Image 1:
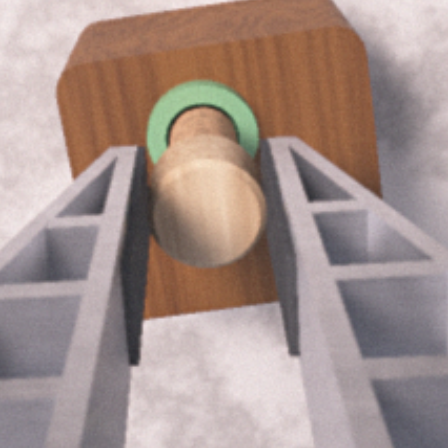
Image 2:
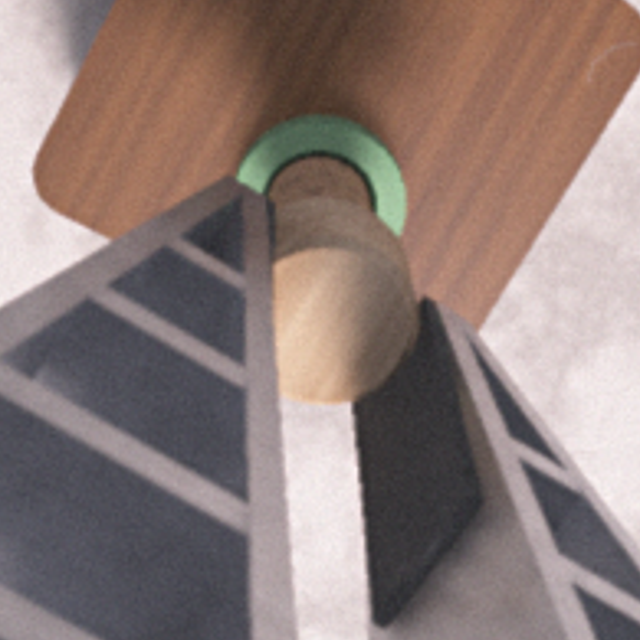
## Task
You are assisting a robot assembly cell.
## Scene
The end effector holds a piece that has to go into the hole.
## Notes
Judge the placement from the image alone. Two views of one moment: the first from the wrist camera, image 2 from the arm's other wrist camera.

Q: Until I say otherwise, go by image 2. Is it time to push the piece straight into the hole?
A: Yes. It's lined up and straight, so slide it straight in.
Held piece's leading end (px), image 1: [203, 138]
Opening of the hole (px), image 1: [202, 138]
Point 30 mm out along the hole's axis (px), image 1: [206, 214]
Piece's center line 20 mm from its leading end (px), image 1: [205, 185]
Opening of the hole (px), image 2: [319, 205]
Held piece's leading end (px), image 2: [318, 205]
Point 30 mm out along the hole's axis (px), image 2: [326, 321]
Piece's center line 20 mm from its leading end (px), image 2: [322, 277]
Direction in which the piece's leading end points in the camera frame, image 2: [0.00, -0.24, 0.97]
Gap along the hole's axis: 0.2 mm
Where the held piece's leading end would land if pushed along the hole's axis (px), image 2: [318, 205]
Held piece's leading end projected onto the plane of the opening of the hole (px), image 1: [203, 138]

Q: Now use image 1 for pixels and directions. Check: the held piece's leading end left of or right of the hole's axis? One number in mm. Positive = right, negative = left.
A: +0.1
